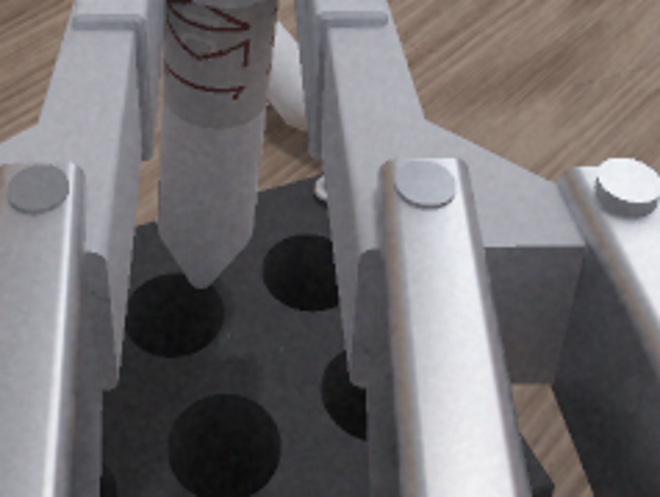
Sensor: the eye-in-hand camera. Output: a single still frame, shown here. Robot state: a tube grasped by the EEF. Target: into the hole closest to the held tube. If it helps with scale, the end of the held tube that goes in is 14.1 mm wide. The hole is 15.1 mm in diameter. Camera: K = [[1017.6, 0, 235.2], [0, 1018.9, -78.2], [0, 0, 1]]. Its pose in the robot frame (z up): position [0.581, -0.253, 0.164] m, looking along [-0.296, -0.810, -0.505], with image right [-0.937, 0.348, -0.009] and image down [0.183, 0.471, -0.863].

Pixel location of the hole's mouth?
(174, 313)
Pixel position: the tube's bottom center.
(201, 278)
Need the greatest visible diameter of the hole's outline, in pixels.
101 px
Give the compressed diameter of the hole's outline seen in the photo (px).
84 px
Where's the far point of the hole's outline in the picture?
(172, 273)
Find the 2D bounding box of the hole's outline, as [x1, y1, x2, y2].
[123, 273, 224, 357]
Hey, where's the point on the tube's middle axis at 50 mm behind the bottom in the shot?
(220, 23)
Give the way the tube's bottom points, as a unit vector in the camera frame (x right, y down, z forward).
[-0.07, 0.84, 0.54]
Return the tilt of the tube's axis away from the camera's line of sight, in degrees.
38 deg
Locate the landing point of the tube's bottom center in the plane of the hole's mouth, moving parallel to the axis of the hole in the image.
(201, 284)
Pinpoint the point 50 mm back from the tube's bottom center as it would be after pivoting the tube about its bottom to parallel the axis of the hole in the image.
(190, 12)
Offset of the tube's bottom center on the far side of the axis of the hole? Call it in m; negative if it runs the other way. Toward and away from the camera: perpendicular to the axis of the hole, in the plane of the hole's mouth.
0.005
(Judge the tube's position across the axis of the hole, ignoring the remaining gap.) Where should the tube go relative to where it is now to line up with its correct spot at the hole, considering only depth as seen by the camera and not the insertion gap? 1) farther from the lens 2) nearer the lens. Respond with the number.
2
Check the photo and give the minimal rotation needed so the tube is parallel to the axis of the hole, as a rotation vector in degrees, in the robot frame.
[4, 3, 0]
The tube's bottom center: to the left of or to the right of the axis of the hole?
right
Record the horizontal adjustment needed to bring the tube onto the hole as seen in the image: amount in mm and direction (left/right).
4 mm left
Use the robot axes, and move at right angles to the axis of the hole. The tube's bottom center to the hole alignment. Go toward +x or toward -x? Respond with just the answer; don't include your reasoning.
+x
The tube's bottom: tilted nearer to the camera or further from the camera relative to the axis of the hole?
further
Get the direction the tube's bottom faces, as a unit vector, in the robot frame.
[0.06, -0.07, -1.00]
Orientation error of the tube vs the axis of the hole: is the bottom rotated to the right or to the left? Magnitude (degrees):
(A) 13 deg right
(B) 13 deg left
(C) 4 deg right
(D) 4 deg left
D
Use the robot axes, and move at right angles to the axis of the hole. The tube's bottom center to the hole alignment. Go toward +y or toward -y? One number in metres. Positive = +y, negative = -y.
0.004
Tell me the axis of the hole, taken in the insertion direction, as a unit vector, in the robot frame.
[0.00, 0.00, -1.00]
